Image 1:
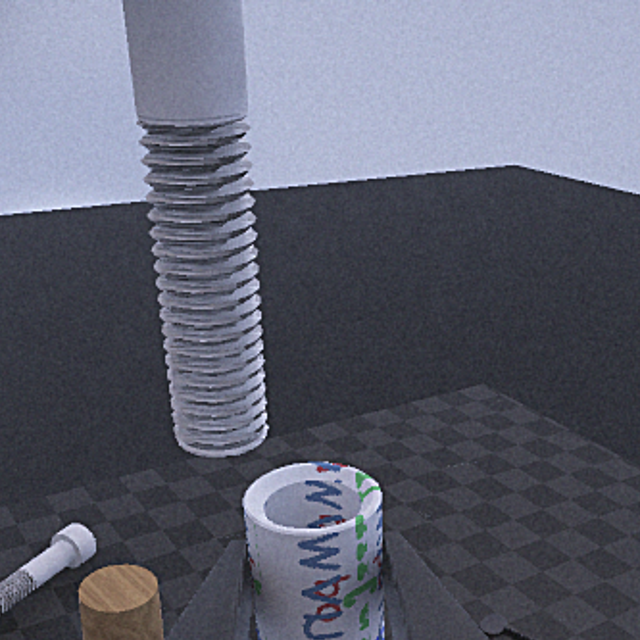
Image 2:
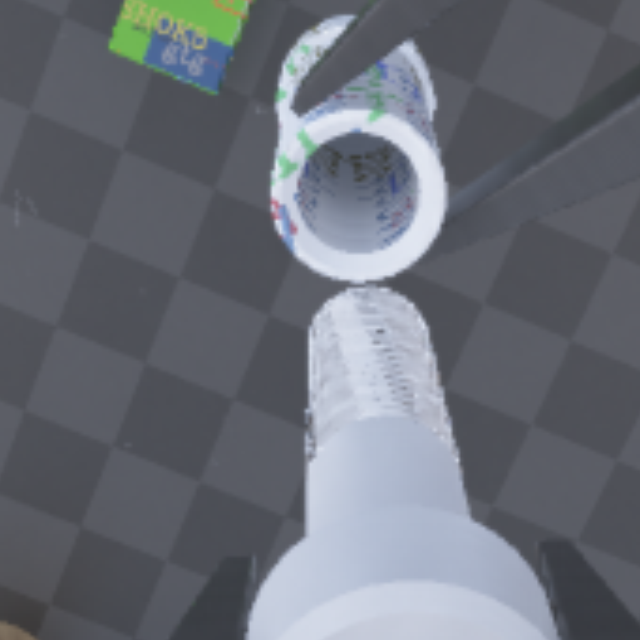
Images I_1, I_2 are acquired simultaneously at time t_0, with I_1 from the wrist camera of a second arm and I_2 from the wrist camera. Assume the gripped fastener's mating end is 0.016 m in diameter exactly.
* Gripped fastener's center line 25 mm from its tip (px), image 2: [375, 405]
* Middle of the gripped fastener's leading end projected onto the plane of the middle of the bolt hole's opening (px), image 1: [226, 471]
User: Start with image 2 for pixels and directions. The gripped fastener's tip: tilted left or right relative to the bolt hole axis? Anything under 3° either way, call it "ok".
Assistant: ok
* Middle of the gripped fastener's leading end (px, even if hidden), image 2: [369, 343]
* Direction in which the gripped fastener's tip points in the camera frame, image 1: [0.02, 0.86, 0.52]
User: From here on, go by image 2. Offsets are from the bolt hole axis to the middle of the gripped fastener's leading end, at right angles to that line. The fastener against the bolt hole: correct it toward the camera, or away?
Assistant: toward the camera
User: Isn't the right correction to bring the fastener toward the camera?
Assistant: Yes
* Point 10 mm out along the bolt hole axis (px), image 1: [308, 440]
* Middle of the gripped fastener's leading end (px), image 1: [222, 435]
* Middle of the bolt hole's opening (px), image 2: [358, 197]
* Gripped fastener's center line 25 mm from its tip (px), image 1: [209, 295]
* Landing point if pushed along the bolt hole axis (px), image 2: [368, 326]
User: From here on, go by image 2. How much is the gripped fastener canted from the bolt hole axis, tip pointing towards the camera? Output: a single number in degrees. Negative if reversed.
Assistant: -3
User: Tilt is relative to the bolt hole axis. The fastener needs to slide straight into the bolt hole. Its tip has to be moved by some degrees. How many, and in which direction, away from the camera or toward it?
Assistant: 3 degrees, toward the camera.
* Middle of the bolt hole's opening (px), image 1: [312, 494]
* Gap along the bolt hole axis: 7.1 mm
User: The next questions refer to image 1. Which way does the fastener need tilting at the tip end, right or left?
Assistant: Right
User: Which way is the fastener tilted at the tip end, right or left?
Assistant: Left
